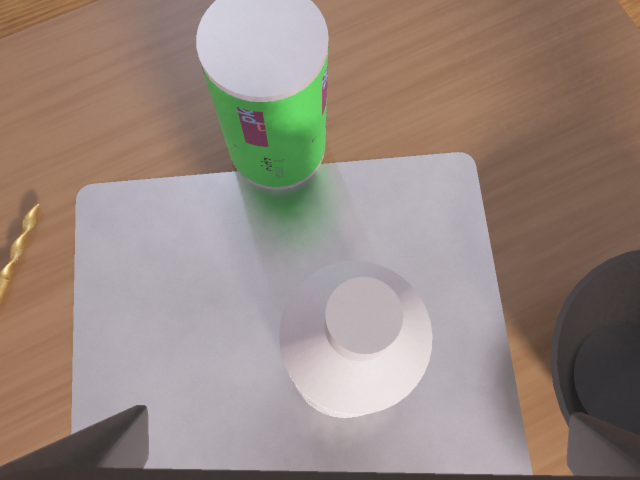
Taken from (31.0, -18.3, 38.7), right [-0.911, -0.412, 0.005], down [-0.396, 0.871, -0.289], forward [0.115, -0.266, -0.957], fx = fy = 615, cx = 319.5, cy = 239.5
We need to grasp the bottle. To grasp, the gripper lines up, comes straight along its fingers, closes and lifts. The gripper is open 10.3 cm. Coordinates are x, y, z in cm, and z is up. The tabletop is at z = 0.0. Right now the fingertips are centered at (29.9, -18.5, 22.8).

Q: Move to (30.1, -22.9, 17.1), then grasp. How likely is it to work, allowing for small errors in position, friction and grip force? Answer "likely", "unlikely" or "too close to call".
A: too close to call

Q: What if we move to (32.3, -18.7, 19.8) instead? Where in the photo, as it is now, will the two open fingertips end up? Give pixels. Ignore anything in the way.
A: (109, 390) and (455, 396)

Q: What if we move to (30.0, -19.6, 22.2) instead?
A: (170, 391) and (567, 398)
